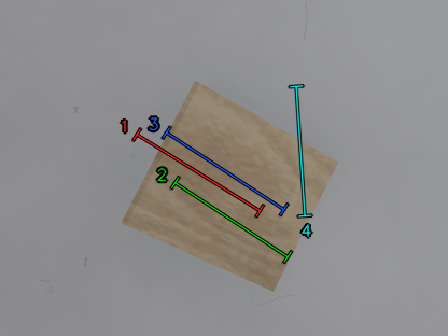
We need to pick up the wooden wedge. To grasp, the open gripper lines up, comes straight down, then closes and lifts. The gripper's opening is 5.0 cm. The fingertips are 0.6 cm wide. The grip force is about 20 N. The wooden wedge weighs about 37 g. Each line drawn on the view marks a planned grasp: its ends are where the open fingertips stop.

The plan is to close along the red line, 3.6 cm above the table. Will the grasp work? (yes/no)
no
